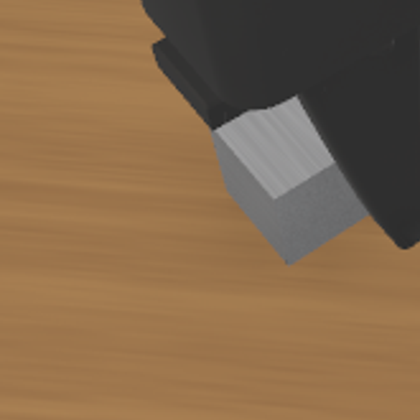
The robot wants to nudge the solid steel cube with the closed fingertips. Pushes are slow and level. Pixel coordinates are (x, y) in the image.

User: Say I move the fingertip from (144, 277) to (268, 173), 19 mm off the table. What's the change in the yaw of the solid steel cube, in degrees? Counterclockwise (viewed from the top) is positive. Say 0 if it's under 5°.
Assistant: 0
